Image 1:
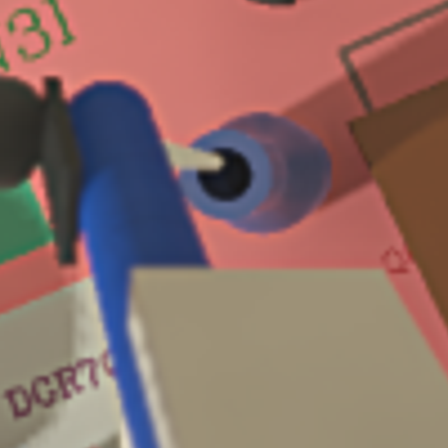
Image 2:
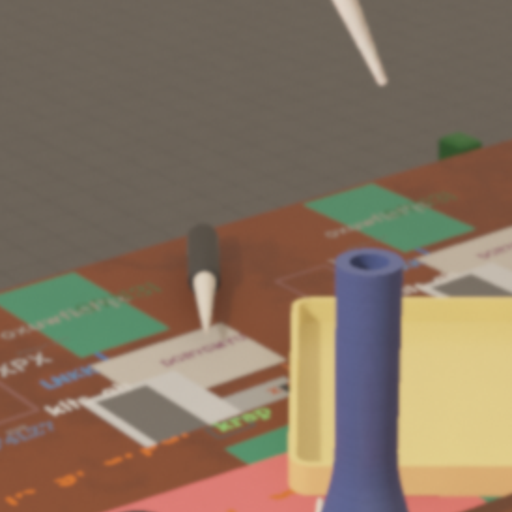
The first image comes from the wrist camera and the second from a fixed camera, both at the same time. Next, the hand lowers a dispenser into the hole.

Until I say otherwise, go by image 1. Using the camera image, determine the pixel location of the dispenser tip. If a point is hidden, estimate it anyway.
[216, 161]

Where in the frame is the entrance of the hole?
[224, 174]

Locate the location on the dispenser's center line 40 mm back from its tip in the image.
[47, 138]

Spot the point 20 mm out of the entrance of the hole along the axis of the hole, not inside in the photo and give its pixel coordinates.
[212, 175]

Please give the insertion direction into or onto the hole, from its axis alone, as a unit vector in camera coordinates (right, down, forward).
[0.31, 0.08, 0.95]

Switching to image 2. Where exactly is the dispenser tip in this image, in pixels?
[383, 82]

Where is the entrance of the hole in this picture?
[369, 261]

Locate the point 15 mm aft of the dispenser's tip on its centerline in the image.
[354, 20]

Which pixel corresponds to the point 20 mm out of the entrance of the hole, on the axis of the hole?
[371, 177]

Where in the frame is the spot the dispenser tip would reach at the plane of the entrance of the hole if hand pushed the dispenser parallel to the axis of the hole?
[379, 257]

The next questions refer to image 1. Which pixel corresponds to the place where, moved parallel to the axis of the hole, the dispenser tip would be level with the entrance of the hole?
[241, 162]

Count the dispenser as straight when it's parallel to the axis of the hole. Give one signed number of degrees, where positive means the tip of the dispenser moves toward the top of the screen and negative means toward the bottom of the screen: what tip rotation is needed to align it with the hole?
4

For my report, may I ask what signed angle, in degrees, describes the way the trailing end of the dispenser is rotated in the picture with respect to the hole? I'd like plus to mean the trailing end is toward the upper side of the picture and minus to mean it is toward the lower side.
+4°

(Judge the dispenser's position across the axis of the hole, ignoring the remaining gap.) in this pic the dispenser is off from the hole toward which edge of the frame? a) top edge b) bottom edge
a

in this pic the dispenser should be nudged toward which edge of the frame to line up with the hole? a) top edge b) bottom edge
b

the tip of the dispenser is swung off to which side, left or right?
right

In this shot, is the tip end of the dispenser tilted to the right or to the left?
It's tilted to the right.

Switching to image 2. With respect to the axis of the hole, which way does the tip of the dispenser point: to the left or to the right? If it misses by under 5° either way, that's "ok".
Right

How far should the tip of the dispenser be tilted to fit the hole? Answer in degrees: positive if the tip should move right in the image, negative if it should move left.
-25°

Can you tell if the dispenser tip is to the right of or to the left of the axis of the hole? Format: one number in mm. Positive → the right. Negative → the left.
+2.3

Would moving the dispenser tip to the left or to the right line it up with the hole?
Left
